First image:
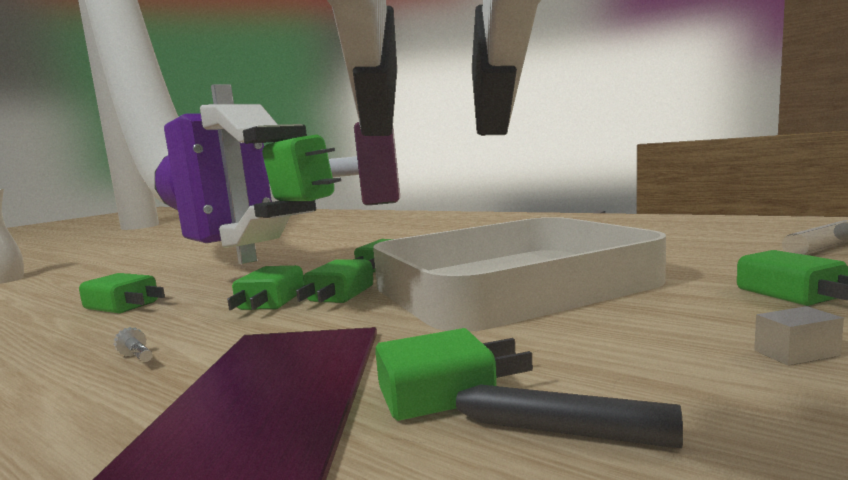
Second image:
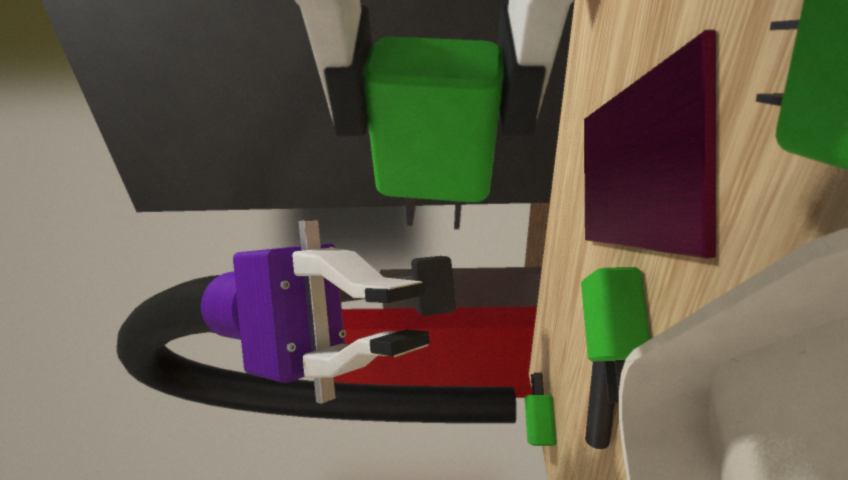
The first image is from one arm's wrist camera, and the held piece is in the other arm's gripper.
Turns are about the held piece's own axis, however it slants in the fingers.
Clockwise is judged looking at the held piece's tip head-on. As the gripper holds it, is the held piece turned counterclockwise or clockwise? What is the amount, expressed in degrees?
5.9° counterclockwise
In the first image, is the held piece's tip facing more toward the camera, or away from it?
toward
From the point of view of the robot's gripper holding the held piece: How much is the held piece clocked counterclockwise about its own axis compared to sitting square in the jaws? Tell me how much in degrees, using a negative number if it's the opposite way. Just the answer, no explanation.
-5.9
